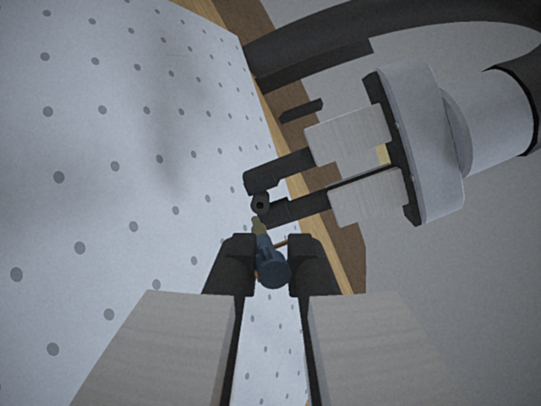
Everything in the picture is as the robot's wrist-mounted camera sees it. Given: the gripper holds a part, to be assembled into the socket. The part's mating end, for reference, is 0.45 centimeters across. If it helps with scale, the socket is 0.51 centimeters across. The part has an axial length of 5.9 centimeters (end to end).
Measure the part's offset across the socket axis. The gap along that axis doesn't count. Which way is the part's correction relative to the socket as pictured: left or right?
Right
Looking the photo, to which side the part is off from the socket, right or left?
Left
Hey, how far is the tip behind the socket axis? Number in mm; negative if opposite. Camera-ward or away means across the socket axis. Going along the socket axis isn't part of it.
3.0
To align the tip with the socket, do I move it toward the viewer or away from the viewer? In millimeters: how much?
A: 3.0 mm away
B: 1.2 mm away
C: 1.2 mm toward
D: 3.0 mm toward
D
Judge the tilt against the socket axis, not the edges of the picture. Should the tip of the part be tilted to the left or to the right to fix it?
The tip should be tilted to the right.
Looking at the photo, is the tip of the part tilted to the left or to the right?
To the left.
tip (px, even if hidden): x=254, y=219
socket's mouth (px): x=259, y=205
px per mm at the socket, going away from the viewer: 1.5
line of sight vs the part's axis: 21°
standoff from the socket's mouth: 18.0 mm
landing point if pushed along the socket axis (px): x=256, y=209
